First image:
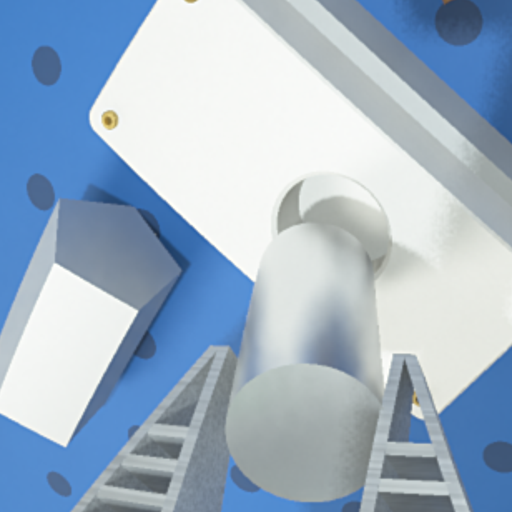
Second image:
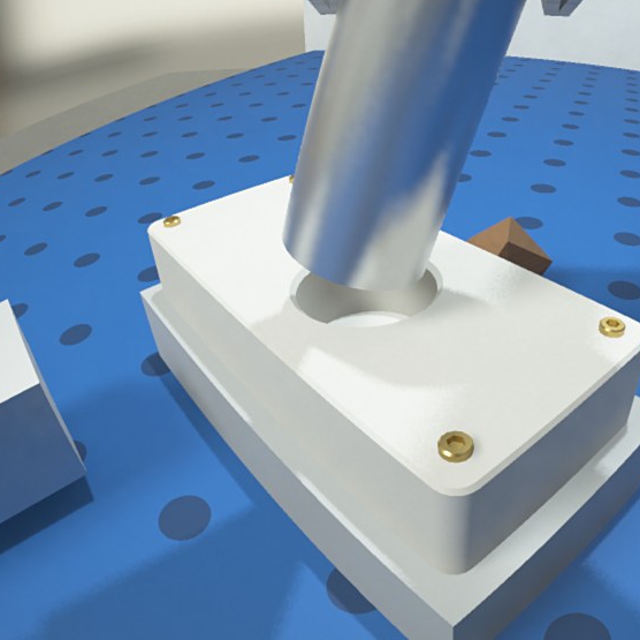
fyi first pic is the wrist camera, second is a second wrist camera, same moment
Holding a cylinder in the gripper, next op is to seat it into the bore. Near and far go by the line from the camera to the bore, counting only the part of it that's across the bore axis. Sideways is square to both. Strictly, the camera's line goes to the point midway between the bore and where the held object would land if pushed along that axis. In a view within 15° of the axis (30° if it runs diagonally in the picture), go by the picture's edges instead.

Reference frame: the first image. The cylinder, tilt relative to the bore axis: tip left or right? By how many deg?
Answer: Left, 13 deg
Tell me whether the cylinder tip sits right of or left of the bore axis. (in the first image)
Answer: Right
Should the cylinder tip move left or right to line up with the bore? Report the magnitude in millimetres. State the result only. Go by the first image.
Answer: Left, 3.4 mm
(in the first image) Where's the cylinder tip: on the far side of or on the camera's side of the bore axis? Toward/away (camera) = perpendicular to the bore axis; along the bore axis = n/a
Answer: Far side
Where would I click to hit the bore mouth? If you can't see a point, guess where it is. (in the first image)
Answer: (329, 234)
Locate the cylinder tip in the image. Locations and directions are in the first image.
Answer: (315, 278)
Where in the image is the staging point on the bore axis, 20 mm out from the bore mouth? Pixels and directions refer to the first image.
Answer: (293, 276)
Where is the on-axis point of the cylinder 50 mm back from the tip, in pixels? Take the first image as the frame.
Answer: (307, 428)
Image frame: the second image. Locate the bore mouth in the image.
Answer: (365, 282)
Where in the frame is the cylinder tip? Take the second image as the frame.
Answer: (354, 246)
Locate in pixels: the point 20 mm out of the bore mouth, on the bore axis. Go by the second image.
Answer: (358, 167)
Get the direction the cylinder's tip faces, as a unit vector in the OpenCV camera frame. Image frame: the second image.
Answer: [-0.32, 0.79, 0.53]
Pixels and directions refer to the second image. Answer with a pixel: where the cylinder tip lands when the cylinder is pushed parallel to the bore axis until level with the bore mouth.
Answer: (359, 299)
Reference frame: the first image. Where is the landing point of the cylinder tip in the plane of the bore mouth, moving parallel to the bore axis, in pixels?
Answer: (331, 258)
